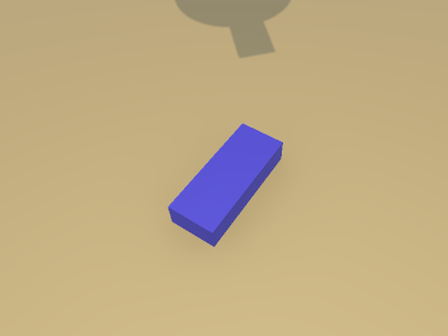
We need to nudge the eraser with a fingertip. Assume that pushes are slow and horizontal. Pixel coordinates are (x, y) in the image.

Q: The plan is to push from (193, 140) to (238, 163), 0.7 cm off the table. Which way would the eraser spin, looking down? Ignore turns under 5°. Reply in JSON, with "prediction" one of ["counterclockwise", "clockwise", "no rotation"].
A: {"prediction": "clockwise"}
